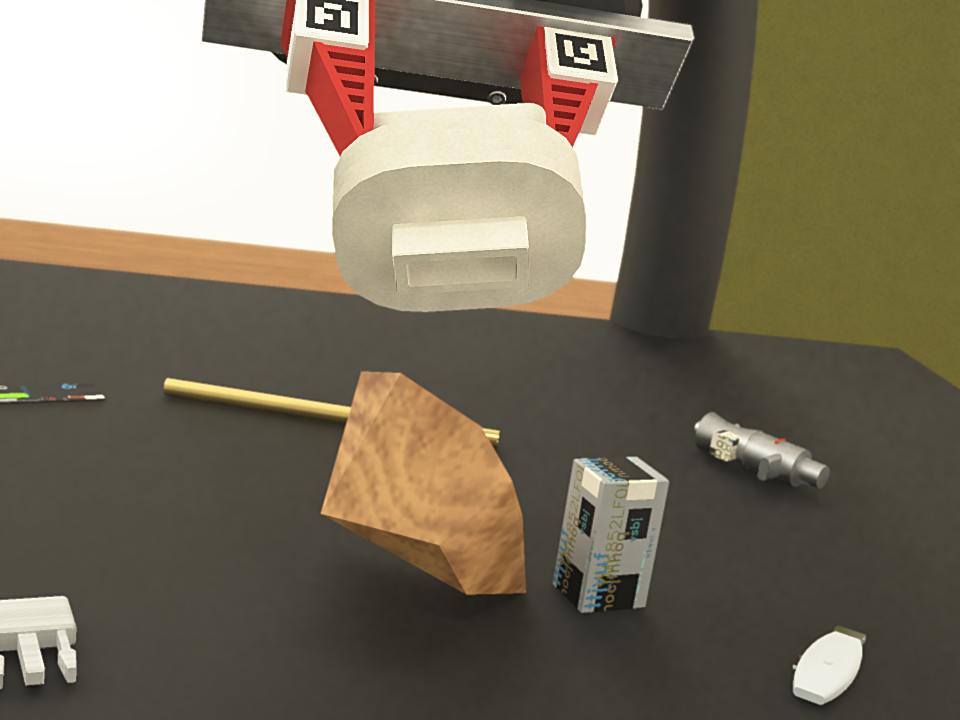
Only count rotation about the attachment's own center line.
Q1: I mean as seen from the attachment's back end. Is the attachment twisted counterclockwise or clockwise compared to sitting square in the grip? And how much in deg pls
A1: 15° clockwise
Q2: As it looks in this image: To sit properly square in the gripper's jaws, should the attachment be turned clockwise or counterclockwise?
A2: clockwise
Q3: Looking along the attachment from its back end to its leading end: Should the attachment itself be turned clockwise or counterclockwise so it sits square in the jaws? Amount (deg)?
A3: 15° counterclockwise
